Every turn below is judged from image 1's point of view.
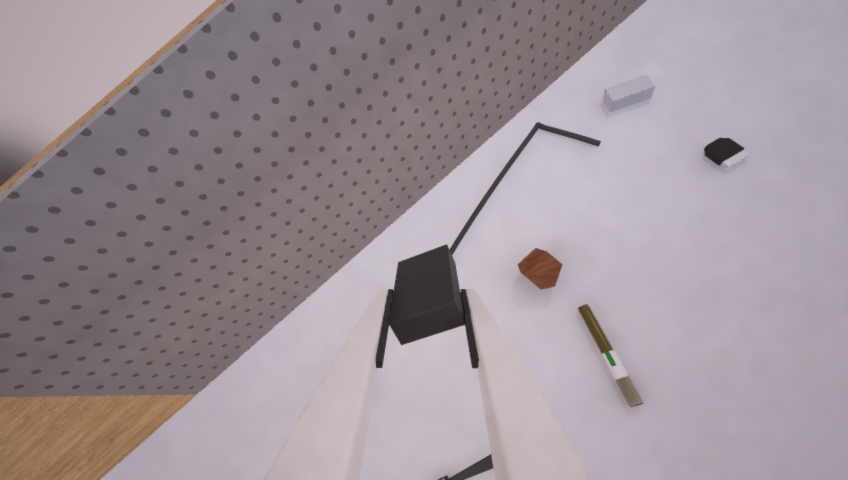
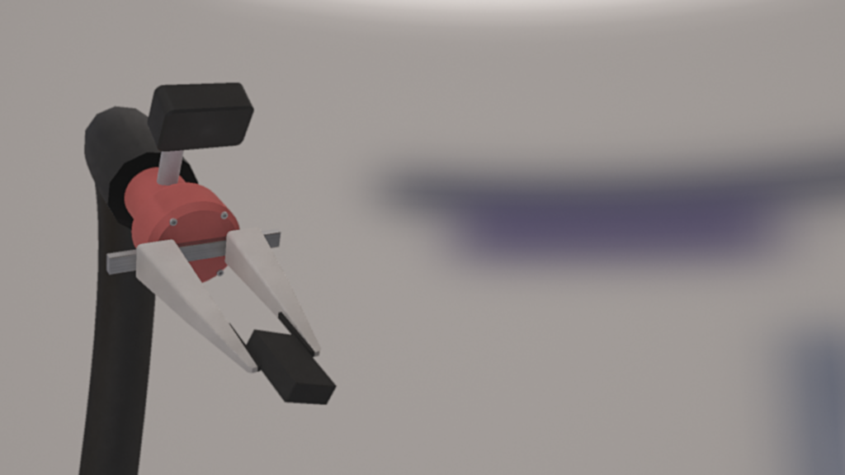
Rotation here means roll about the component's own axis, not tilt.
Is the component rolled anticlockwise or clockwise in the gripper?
Anticlockwise
